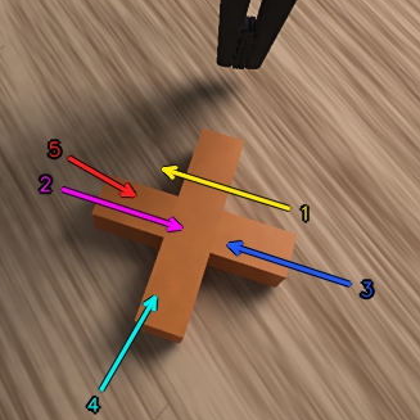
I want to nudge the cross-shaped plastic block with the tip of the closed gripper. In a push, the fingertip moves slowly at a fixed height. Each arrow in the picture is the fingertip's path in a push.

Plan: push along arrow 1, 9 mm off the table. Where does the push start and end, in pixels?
From (288, 208) to (164, 169)

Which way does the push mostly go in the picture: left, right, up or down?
left

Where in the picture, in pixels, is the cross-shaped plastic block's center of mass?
(191, 230)

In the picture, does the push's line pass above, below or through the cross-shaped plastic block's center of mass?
Above it

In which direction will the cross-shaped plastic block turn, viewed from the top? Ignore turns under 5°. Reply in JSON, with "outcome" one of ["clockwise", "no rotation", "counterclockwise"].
{"outcome": "counterclockwise"}
